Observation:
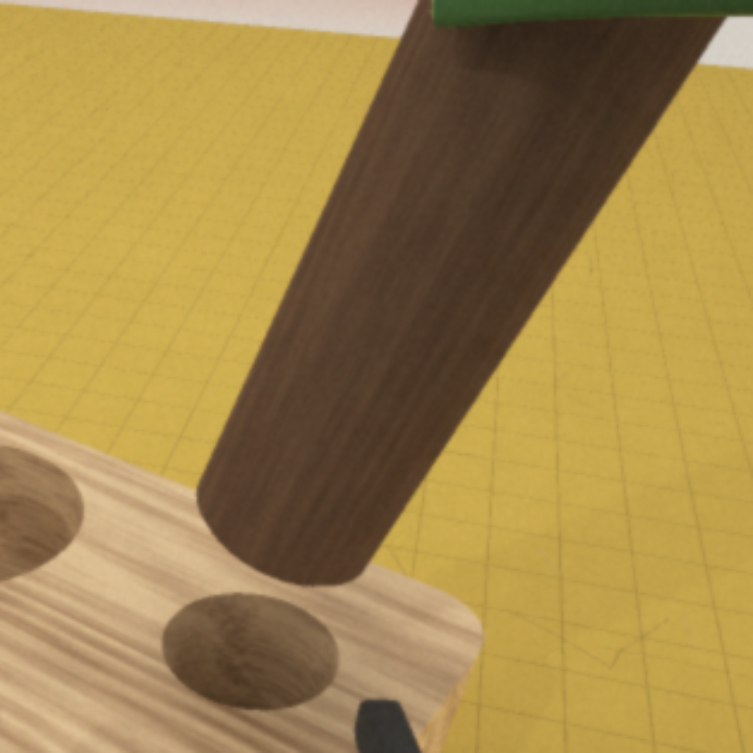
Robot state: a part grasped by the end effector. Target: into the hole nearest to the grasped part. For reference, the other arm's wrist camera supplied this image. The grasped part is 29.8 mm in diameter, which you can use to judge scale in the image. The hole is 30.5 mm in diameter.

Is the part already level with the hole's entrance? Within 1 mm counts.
No
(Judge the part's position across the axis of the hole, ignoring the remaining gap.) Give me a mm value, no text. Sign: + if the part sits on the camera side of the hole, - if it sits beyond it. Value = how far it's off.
-5.2
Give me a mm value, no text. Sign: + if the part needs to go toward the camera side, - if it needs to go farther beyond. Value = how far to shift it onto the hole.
5.2
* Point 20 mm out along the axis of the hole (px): [266, 552]
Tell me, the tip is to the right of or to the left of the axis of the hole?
Right
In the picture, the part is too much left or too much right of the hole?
Too much right
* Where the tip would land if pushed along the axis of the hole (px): [261, 630]
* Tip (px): [280, 527]
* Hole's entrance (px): [250, 648]
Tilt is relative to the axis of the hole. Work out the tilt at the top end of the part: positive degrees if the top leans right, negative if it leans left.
+16°
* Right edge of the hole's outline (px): [339, 662]
